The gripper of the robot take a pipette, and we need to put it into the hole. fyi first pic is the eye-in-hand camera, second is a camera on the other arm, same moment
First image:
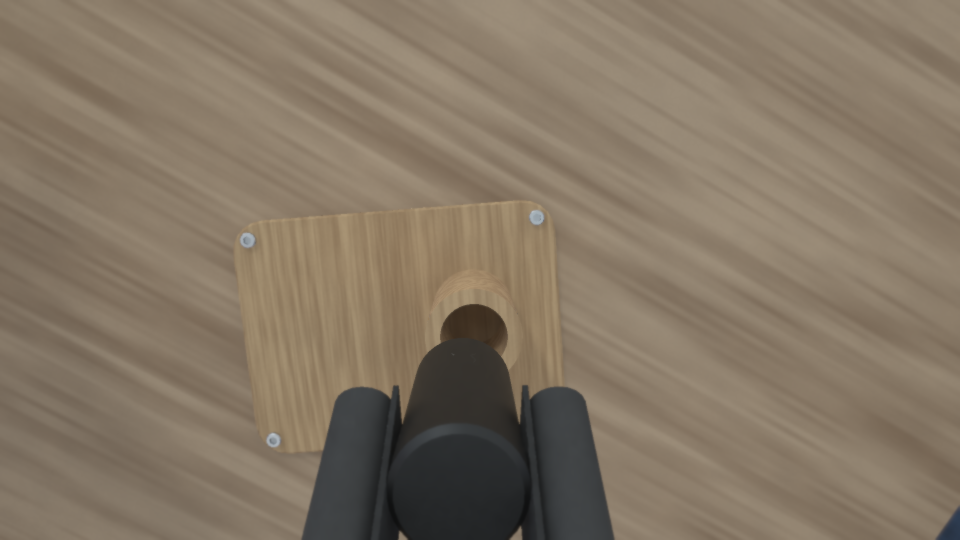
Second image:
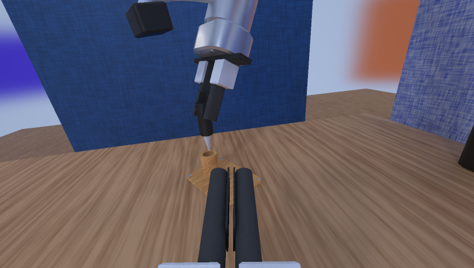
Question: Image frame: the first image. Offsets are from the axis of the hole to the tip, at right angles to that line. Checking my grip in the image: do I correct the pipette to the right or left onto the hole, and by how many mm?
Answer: Right, 2 mm

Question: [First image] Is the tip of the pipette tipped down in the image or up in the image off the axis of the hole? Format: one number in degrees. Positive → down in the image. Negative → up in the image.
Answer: -0.4

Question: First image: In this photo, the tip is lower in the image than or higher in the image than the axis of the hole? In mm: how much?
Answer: Lower, 1 mm

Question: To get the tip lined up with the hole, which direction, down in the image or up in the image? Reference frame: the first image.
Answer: Up

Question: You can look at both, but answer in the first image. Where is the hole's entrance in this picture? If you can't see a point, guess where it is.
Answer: (474, 337)

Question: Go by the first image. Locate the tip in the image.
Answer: (464, 347)

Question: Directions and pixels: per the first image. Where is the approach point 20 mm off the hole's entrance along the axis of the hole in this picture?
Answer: (474, 359)

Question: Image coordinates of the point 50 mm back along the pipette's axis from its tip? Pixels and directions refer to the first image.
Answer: (461, 430)

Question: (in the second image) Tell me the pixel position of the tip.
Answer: (209, 150)

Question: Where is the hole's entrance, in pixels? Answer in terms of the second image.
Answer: (208, 153)

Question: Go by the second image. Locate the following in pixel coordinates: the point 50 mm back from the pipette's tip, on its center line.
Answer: (204, 117)

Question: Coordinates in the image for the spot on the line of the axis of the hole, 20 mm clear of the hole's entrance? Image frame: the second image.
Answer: (206, 141)

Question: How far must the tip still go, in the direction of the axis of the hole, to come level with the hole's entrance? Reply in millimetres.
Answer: 5 mm

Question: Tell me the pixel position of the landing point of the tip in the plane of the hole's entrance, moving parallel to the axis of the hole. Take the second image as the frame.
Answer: (209, 153)

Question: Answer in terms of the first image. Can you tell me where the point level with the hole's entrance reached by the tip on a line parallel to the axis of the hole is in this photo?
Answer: (464, 341)
